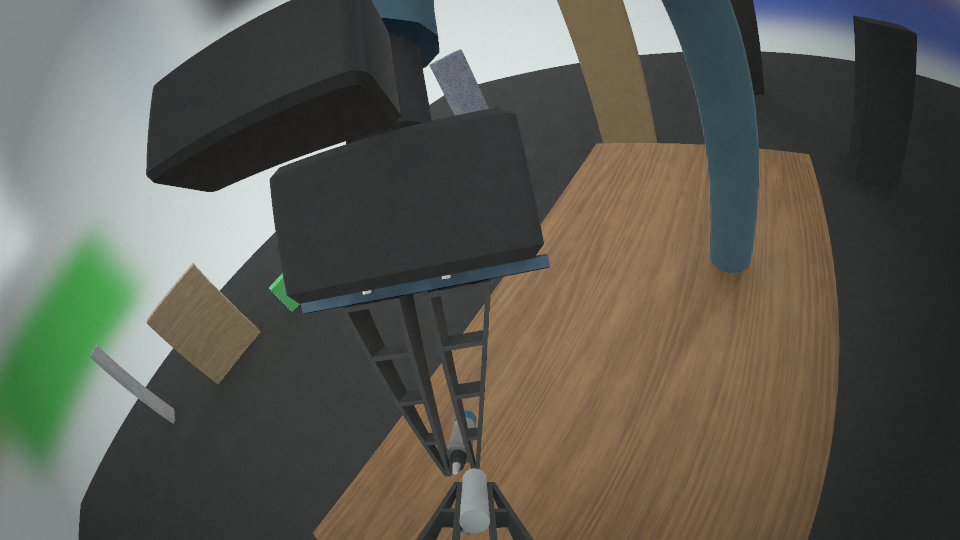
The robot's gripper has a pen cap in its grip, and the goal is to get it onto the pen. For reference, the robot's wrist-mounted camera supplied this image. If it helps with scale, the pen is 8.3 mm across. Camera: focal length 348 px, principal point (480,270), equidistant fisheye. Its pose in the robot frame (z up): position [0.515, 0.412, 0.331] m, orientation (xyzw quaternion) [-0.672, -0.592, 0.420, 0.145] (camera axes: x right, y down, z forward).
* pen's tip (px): (455,472)
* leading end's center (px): (474,478)
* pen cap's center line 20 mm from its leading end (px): (474,497)
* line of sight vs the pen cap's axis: 26 degrees
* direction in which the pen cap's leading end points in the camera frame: [-0.01, 0.15, 0.99]
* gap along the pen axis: 0.12 cm
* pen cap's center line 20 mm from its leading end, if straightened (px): (471,504)
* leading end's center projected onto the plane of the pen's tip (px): (474,477)
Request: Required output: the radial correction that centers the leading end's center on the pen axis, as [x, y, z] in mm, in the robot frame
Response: [-1.4, -8.1, 5.1]
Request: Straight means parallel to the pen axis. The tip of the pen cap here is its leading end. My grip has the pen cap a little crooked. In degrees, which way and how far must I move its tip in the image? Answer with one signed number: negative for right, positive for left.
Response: -2°
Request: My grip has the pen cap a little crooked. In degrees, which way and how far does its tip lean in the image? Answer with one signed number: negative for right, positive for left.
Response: 2°
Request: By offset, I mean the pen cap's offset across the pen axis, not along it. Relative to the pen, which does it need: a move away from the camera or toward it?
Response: toward
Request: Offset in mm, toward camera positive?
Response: -1.0 mm
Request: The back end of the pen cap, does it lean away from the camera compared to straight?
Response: No
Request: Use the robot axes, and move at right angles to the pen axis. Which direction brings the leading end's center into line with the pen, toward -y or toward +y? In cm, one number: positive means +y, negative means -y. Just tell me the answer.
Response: -0.81
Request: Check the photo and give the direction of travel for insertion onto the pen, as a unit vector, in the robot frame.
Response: [-0.76, -0.25, -0.60]
